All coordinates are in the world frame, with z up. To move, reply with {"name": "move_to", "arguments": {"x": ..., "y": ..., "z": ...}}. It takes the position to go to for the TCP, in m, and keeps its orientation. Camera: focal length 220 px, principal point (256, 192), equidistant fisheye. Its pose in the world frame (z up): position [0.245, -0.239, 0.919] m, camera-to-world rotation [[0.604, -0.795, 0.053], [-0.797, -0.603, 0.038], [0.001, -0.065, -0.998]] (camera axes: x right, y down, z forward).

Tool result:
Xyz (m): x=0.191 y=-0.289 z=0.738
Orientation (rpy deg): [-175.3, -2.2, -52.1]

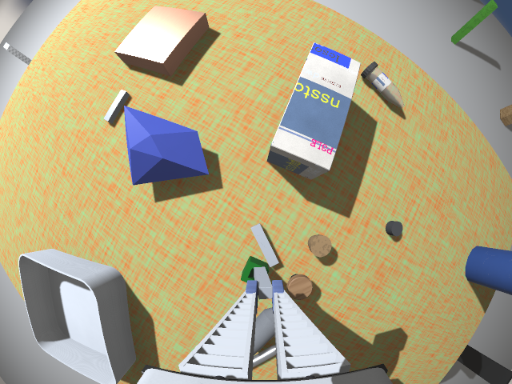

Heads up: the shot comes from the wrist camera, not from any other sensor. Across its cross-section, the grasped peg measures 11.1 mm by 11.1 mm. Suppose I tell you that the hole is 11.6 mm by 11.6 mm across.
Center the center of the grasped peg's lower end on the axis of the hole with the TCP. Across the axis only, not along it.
{"name": "move_to", "arguments": {"x": 0.185, "y": -0.288, "z": 0.738}}
